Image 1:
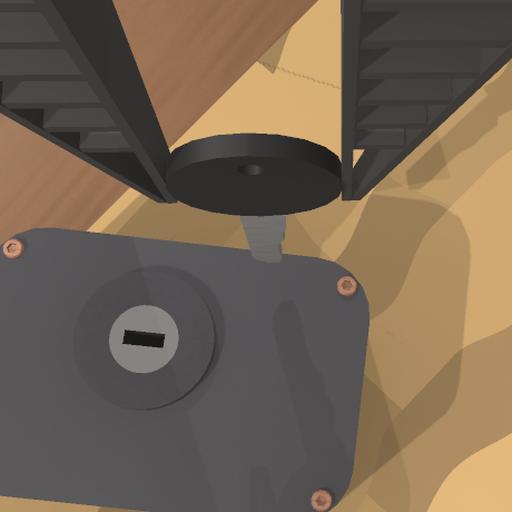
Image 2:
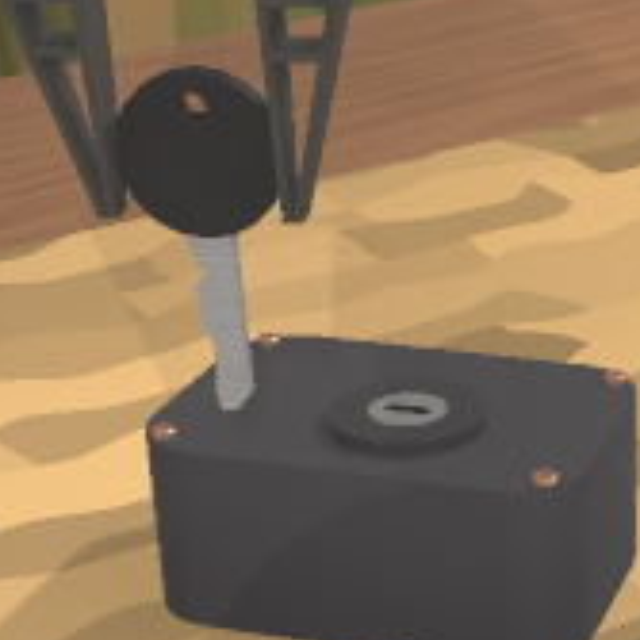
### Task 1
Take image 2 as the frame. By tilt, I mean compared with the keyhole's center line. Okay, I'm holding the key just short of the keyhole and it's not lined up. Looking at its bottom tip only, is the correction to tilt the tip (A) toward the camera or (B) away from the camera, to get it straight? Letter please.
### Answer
A

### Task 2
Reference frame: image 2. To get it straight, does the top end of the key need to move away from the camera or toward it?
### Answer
Away

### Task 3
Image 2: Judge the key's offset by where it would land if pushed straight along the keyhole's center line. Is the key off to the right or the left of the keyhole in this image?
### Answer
The left

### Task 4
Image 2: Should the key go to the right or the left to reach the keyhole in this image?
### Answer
The right

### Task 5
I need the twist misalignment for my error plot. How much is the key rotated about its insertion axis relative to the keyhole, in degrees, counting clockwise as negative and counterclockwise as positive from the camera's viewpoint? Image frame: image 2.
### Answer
8°

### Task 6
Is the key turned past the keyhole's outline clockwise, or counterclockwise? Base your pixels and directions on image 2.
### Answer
counterclockwise

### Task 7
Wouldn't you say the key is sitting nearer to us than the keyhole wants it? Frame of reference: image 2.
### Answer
Yes

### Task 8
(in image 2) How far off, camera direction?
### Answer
6.9 mm too close to the camera.

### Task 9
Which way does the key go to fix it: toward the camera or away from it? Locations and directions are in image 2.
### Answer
Away from the camera, 6.9 mm.
